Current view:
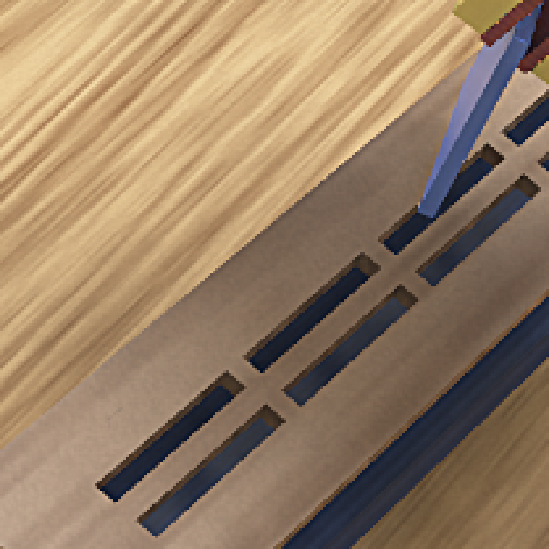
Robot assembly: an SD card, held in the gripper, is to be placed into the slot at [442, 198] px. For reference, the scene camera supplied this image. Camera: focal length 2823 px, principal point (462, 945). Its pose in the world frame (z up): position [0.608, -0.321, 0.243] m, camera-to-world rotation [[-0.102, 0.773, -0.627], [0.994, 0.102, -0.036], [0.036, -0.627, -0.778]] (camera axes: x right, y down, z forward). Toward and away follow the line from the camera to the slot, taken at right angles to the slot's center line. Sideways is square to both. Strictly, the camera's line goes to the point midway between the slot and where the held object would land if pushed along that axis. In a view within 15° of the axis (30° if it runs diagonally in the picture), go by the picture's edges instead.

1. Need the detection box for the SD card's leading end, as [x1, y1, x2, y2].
[416, 79, 479, 219]
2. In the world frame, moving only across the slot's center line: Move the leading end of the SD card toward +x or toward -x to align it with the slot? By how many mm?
+x, 1.1 mm
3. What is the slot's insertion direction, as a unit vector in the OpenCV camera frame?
[-0.33, 0.42, 0.84]
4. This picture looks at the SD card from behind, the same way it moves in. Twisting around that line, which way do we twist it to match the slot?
Clockwise.
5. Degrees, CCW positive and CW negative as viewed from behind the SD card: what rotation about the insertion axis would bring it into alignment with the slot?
-21°
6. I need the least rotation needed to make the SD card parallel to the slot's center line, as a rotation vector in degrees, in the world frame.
[1, -1, 0]
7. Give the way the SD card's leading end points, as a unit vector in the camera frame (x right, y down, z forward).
[-0.35, 0.40, 0.84]
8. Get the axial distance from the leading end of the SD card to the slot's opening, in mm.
7.2 mm
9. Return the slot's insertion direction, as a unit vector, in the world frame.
[-0.17, -0.32, -0.93]
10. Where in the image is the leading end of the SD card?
(448, 148)
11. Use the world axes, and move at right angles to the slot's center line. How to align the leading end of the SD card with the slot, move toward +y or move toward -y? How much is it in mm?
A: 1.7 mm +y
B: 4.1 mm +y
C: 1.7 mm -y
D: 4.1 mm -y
A
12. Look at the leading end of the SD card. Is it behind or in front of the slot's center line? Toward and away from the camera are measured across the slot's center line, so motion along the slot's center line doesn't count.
Behind
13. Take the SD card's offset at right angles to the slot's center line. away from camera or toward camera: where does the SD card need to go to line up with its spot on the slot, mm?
toward camera, 0.8 mm
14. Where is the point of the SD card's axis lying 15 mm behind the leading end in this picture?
(492, 68)
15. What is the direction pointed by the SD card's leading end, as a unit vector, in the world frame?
[-0.18, -0.34, -0.92]
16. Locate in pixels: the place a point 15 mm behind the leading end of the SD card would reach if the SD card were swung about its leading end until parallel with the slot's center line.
(489, 66)
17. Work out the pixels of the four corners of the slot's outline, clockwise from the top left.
(376, 239), (487, 142), (505, 158), (395, 255)
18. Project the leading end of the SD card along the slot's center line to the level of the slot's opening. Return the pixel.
(430, 186)
